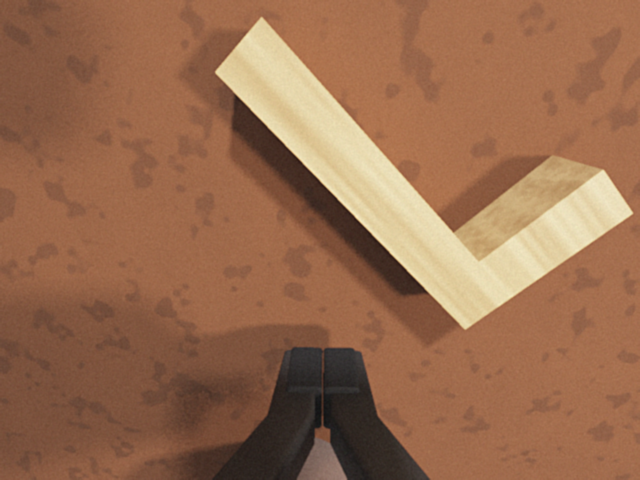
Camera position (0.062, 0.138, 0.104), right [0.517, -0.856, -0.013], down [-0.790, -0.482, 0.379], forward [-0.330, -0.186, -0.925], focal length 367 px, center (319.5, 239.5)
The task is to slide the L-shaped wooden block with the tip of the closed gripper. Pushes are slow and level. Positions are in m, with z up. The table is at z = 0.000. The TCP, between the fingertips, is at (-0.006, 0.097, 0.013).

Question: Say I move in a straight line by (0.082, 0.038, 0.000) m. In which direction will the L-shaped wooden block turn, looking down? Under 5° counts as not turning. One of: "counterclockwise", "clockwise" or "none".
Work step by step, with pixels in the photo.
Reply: The push goes from (322, 366) to (366, 40).
In the photo, it goes mostly up.
The center of mass is at (418, 197). Projected to the push's height, it's at (421, 201).
The push's line passes left of the center of mass.
Pushing up, left of the center of mass, turns it clockwise.
Answer: clockwise
